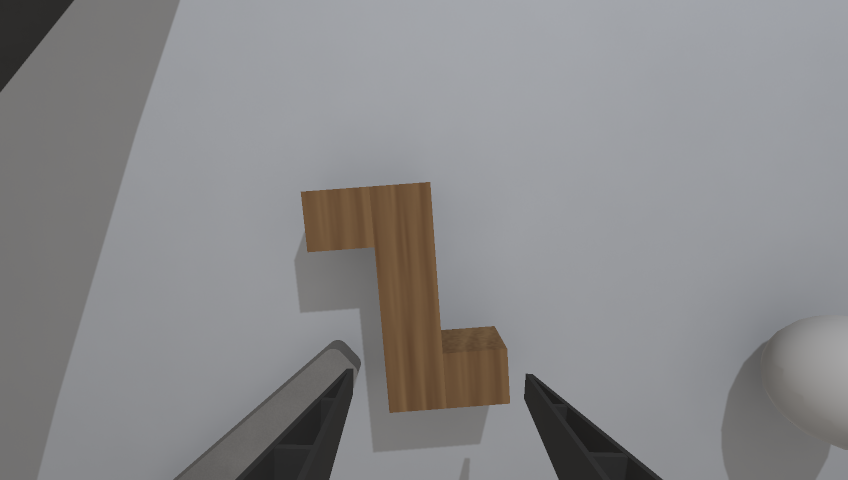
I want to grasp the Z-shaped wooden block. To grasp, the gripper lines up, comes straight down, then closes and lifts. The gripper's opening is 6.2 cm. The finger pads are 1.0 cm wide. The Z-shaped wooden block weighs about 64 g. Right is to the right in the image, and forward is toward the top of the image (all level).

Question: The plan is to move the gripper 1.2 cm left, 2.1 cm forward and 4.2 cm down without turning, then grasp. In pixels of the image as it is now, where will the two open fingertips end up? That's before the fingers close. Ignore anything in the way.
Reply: (340, 295) and (476, 299)

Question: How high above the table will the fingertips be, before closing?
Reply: 1.1 cm

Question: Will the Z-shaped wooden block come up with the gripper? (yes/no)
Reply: yes
